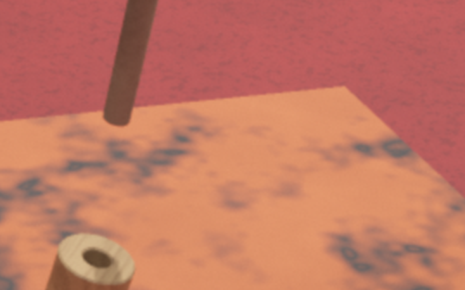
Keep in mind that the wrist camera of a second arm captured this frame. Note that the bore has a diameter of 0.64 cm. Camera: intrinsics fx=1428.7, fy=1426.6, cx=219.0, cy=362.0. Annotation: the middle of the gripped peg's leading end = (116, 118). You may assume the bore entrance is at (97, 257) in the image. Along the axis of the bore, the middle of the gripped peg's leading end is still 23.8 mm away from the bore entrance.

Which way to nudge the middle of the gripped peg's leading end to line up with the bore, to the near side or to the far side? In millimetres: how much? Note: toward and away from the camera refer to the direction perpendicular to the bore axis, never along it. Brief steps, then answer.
Tip at (116, 118), bore at (97, 257)
Gap along the axis ≈ 23.8 mm
Pushed straight in, it lands at (86, 209)
Its miss has a component of 41.8 px to the far side
Scale that way ≈ 2.61 px/mm
Offset = 41.8 / 2.61 = 16.0 mm
Answer: 16.0 mm to the near side
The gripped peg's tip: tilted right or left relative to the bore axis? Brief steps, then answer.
Tip at (116, 118)
20 mm back along its center line: (135, 34)
If it were straight, that would be at (143, 35)
The difference has a component of 8.1 px left
At about 5.04 px/mm, that's 8.1 / 5.04 = 1.6 mm
Its tail end leans asin(1.6 / 20) = 5° that way, so its tip points right
Answer: right
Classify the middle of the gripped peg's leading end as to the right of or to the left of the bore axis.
left
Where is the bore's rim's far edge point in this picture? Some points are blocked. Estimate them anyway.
(100, 249)
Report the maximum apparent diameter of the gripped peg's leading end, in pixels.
28
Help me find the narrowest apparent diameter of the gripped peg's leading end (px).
15
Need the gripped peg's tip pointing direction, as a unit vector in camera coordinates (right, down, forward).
[-0.23, 0.73, 0.64]
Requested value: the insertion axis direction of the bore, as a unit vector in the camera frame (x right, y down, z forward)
[-0.32, 0.73, 0.60]
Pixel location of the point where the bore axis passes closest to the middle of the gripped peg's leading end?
(129, 165)
